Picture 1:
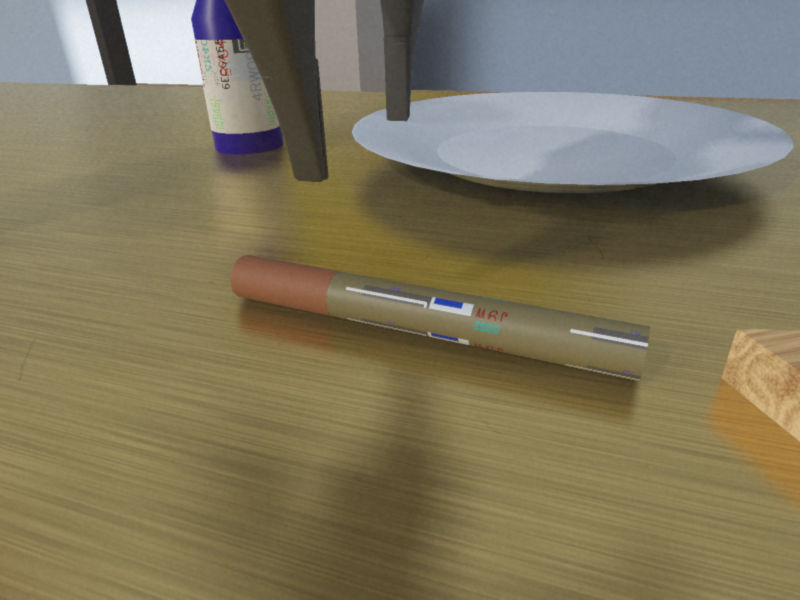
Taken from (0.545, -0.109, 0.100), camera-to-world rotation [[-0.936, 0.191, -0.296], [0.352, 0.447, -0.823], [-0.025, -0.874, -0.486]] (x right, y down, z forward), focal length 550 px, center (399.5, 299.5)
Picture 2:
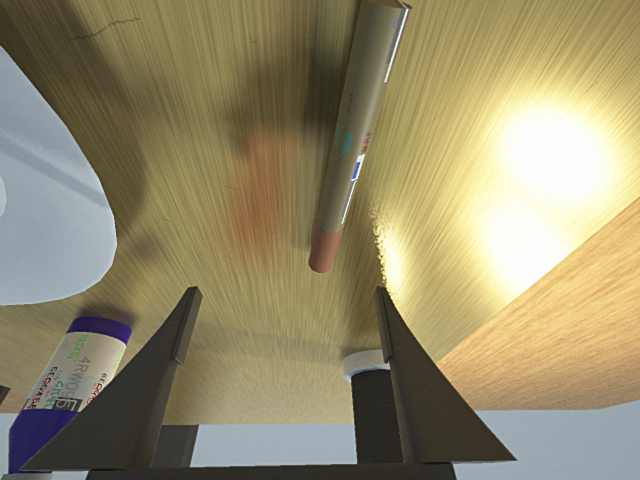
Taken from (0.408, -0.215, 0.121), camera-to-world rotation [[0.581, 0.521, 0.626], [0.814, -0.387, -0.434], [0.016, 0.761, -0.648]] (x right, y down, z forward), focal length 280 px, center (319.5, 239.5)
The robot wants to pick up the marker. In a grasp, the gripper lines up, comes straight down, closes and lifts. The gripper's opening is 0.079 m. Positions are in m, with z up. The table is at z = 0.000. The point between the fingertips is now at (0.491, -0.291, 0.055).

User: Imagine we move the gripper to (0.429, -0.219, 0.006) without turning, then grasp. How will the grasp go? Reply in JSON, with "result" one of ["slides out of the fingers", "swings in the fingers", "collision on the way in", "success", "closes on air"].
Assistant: {"result": "success"}

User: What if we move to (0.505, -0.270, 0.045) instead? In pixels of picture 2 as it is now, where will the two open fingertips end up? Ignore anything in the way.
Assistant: (259, 269) and (424, 269)

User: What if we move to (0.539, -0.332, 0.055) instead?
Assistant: (224, 342) and (351, 341)
